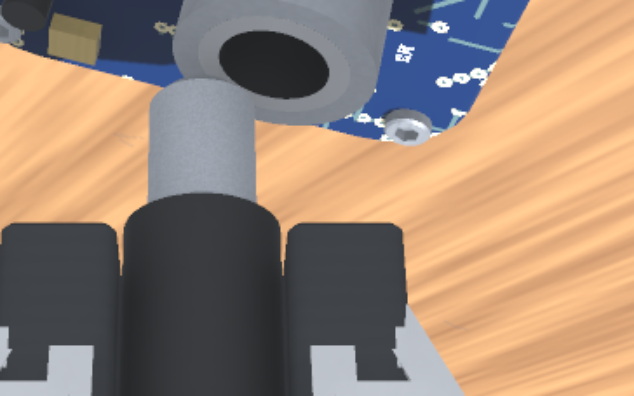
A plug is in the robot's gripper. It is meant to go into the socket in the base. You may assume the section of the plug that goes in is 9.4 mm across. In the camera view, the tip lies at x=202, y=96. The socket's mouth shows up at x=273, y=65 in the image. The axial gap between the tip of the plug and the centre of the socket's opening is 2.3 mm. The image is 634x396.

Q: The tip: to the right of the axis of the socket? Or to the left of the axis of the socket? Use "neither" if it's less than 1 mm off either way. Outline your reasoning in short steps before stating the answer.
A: Tip at x=202, y=96, socket at x=273, y=65
Gap along the axis ≈ 2.3 mm
Pushed straight in, it lands at x=207, y=75
Its miss has a component of 62.0 px left
Scale that way ≈ 11.22 px/mm
Offset = 62.0 / 11.22 = 5.5 mm
Final answer: Left
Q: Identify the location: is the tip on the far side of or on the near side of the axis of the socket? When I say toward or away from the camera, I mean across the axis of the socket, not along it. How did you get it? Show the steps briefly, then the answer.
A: Tip at x=202, y=96, socket at x=273, y=65
Gap along the axis ≈ 2.3 mm
Pushed straight in, it lands at x=207, y=75
Its miss has a component of 25.8 px to the far side
Scale that way ≈ 6.47 px/mm
Offset = 25.8 / 6.47 = 4.0 mm
Final answer: Far side
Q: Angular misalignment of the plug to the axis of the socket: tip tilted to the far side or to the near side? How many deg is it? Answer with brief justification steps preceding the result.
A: If it were straight, the plug would be seen about 57° from end-on
It's seen about 55° from end-on
Its rear end leans 57 - 55 = 2° to the near side, so its tip points to the far side
Final answer: 2° to the far side
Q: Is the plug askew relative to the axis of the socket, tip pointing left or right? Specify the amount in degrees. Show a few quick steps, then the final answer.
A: Tip at x=202, y=96
20 mm back along its center line: x=202, y=296
If it were straight, that would be at x=151, y=291
The difference has a component of 50.1 px right
At about 11.99 px/mm, that's 50.1 / 11.99 = 4.2 mm
Its rear end leans asin(4.2 / 20) = 12° that way, so its tip points left
Final answer: 12° left
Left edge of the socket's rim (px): x=219, y=52
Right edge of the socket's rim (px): x=328, y=79
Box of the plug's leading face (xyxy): [165, 74, 238, 116]
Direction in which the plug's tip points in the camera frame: [0.00, -0.89, 0.45]
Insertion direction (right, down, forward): [0.21, -0.87, 0.44]
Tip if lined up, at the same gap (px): x=268, y=86
